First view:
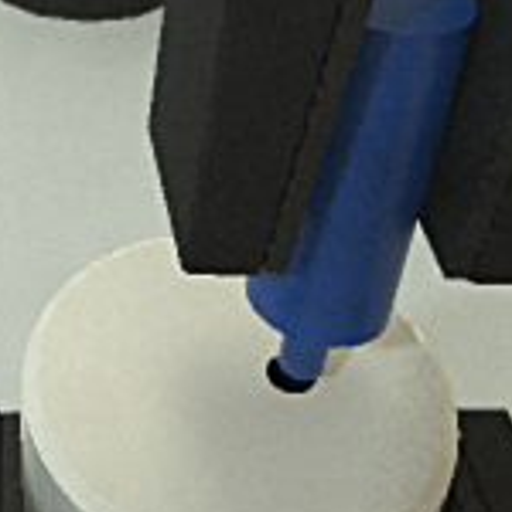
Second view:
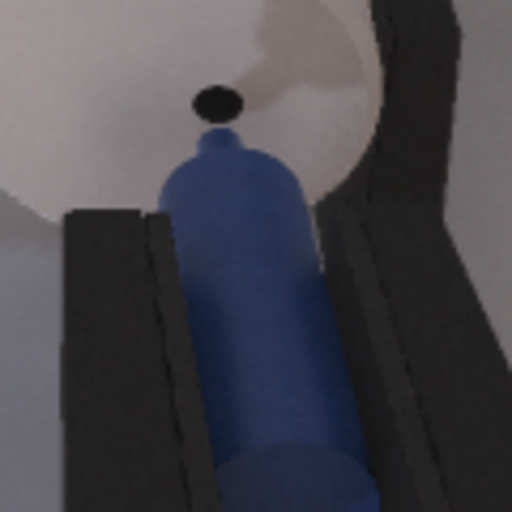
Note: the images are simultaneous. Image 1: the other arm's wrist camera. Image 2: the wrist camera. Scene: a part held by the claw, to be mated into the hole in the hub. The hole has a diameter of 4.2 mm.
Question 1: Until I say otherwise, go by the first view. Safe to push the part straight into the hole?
Not yet. Swing the part's tail end 7° toward the camera, pivoting on its tip. Move the part 0.6 mm left and 1.3 mm away from the camera. Then push it straight in.
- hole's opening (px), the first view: (291, 373)
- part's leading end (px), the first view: (300, 363)
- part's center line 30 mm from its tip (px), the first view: (376, 56)
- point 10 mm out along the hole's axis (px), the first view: (307, 292)
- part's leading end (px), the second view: (219, 145)
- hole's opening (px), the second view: (218, 104)
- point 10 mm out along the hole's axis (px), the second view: (224, 195)
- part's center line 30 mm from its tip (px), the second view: (275, 441)
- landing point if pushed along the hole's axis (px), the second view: (217, 118)
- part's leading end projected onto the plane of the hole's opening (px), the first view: (295, 387)
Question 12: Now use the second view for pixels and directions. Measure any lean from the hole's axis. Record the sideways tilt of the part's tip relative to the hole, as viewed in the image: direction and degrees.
Left, 4°
